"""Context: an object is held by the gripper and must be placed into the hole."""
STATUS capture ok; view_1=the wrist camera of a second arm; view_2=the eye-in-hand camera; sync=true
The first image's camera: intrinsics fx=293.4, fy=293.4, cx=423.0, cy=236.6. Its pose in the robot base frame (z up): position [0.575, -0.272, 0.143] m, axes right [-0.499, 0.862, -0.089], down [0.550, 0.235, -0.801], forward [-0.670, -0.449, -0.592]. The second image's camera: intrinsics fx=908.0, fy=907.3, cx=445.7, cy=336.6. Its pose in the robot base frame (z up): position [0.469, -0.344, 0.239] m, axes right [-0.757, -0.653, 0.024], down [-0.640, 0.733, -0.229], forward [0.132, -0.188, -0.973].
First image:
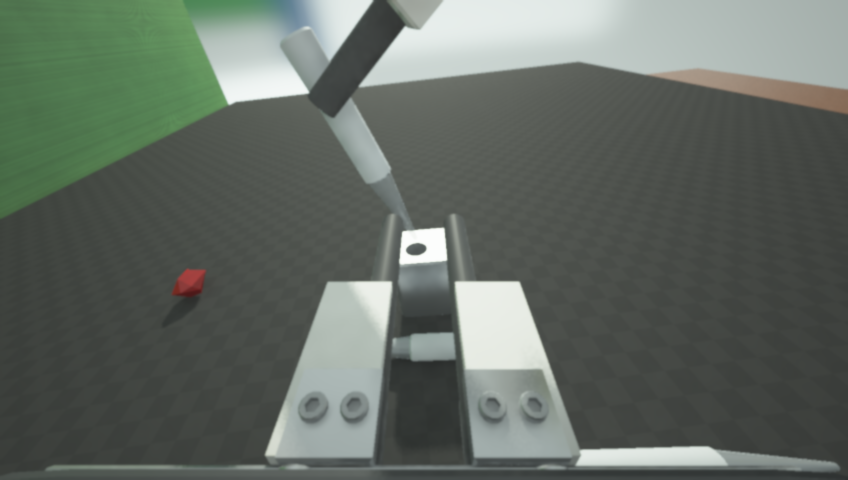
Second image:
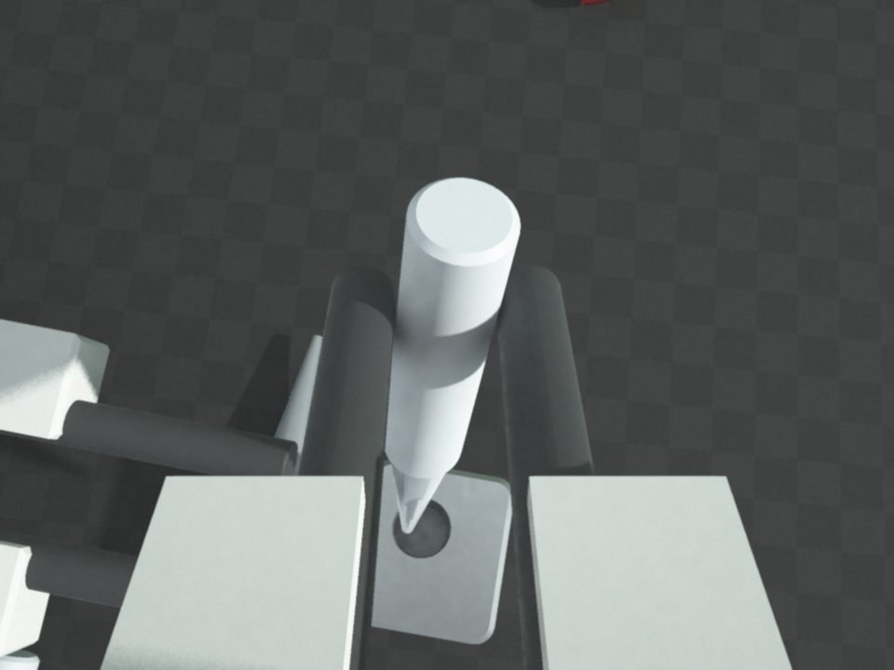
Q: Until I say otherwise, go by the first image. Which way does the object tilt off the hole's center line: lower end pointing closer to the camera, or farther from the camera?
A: closer
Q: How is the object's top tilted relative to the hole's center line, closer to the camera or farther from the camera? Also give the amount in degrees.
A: 3.0 degrees farther
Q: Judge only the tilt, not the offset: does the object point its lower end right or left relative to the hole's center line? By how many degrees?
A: 19.8 degrees right
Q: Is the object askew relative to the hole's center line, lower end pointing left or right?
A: right
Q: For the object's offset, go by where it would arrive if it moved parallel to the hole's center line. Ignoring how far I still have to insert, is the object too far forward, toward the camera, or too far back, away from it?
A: It's too far forward.
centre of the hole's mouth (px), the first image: [416, 249]
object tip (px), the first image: [415, 238]
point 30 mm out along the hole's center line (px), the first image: [409, 201]
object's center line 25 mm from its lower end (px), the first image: [392, 200]
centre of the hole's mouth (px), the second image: [421, 527]
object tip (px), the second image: [407, 527]
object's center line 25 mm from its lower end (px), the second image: [416, 477]
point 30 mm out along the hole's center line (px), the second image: [420, 523]
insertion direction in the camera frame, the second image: [-0.02, 0.23, 0.97]
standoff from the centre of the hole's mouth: 9 mm
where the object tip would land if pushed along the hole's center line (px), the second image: [408, 528]
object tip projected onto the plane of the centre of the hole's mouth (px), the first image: [417, 252]
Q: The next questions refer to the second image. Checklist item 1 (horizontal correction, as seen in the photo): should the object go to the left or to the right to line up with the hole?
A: Right
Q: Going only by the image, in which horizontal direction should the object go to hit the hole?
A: Rightward
